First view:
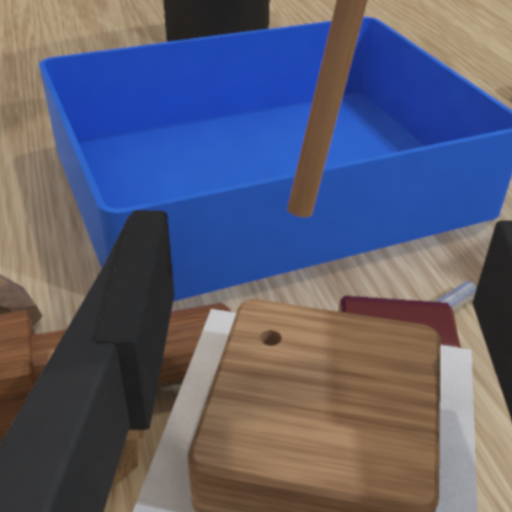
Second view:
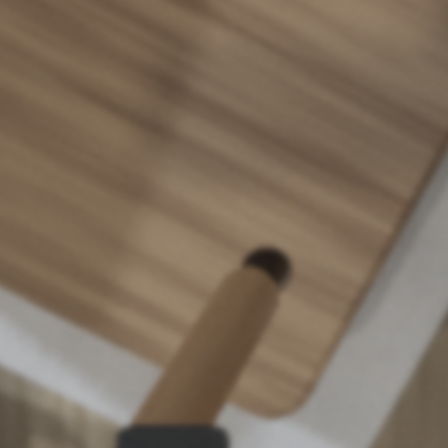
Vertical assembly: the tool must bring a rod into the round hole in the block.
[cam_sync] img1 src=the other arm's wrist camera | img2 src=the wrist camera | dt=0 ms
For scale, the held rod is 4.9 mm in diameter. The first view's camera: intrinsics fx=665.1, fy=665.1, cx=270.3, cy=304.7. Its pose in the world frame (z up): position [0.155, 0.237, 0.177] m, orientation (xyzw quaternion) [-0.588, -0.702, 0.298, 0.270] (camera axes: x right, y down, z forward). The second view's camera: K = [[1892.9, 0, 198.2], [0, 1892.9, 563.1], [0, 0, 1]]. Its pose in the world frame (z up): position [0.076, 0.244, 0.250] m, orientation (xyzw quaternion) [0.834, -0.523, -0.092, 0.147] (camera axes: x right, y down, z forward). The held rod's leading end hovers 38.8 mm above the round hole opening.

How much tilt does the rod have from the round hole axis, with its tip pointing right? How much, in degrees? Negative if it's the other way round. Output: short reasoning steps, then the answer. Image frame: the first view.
Tip at (299, 211)
30 mm back along its center line: (340, 47)
If it were straight, that would be at (310, 54)
The difference has a component of 30.4 px right
At about 6.18 px/mm, that's 30.4 / 6.18 = 4.9 mm
Its back end leans asin(4.9 / 30) = 9° that way, so its tip points left
Answer: -9
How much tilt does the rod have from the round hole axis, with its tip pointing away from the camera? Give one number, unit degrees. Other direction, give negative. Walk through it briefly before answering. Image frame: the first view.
If it were straight, the rod would be seen about 56° from end-on
It's seen about 67° from end-on
Its back end leans 67 - 56 = 11° away from the camera, so its tip points toward the camera
Answer: -11
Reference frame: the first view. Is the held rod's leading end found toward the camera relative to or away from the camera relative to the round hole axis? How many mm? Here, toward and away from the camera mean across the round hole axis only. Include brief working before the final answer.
Tip at (299, 211), round hole at (270, 337)
Gap along the axis ≈ 38.8 mm
Pushed straight in, it lands at (289, 352)
Its miss has a component of 13.9 px toward the camera
Scale that way ≈ 3.12 px/mm
Offset = 13.9 / 3.12 = 4.5 mm
Answer: toward, 4.5 mm
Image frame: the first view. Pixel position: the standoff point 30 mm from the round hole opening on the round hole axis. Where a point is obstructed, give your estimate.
(275, 233)
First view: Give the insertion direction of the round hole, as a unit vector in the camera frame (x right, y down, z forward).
[-0.03, 0.74, 0.68]
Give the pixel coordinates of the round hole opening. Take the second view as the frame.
(266, 272)
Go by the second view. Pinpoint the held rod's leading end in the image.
(248, 297)
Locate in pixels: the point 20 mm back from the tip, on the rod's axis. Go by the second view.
(191, 393)
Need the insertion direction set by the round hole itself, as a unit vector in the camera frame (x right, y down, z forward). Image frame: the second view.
[0.00, -0.34, 0.94]
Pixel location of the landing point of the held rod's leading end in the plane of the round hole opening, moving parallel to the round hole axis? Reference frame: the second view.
(238, 213)
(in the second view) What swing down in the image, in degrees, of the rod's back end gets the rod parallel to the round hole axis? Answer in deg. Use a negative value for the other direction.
-7
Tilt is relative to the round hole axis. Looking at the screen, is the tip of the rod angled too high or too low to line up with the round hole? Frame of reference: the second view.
Too high
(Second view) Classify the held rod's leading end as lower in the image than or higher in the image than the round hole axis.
higher
